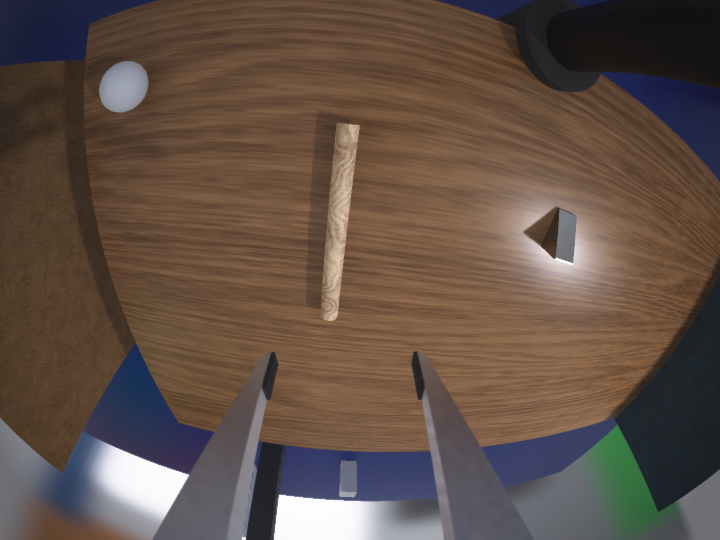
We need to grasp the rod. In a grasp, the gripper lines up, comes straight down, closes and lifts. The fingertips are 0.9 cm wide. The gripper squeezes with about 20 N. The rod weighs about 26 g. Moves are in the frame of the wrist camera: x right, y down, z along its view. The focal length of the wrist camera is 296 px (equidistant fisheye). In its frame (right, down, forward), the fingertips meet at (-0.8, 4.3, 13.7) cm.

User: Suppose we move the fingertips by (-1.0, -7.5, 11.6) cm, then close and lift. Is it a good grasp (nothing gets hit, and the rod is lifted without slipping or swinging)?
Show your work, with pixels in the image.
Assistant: Open fingertips: (301, 233) and (377, 232)
Their height above the table: 0.7 cm
Way in: clear.
The fingers overlap it by 1.0 cm from their tips.
Width at the pads: 1.8 cm
Once gripped, the pads press on it about 5° from head-on.
Weight: about 26 g
Center of mass: (336, 232), 0.1 cm horizontally from the middle of where it's gripped
The pads can hold that.
Answer: Yes
